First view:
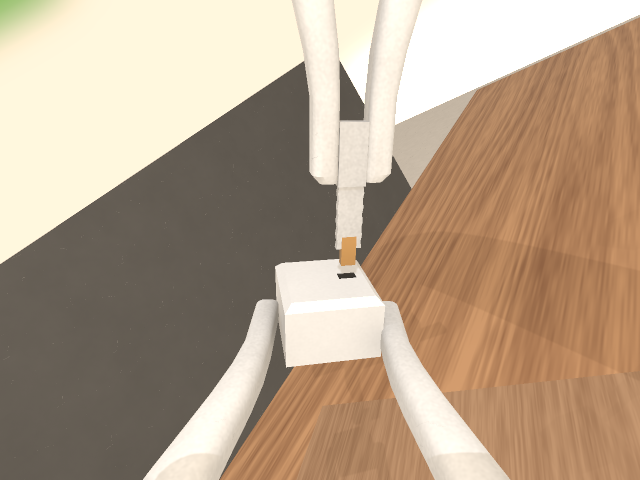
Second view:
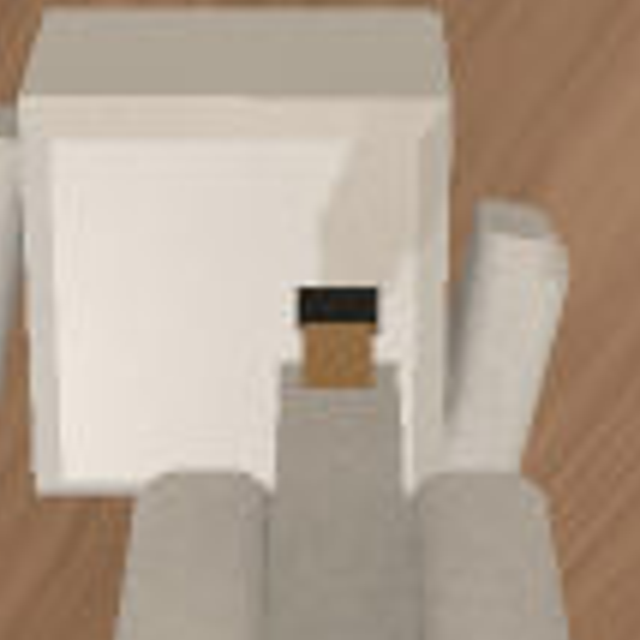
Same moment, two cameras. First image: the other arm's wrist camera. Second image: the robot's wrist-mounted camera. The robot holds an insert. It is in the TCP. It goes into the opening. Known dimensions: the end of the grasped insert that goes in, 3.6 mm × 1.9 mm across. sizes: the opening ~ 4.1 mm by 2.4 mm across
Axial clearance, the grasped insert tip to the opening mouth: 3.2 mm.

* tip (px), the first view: [347, 263]
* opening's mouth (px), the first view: [346, 275]
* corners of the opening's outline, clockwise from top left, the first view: [337, 274], [353, 272], [355, 277], [339, 278]
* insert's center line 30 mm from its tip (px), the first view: [352, 139]
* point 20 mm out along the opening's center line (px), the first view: [349, 198]
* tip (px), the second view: [337, 337]
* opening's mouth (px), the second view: [337, 310]
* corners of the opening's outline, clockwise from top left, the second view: [299, 289], [376, 290], [375, 330], [299, 330]
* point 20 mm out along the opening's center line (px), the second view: [339, 501]
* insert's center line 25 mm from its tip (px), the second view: [340, 599]
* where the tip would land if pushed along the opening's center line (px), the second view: [337, 310]
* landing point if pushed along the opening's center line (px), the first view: [346, 275]
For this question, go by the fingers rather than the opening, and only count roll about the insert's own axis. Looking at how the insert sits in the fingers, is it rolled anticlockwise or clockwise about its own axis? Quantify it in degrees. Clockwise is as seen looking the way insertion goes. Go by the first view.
0°
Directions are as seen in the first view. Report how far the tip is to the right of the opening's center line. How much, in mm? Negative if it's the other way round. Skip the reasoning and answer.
0.0
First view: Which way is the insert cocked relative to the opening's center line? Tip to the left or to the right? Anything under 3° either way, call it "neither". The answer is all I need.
neither
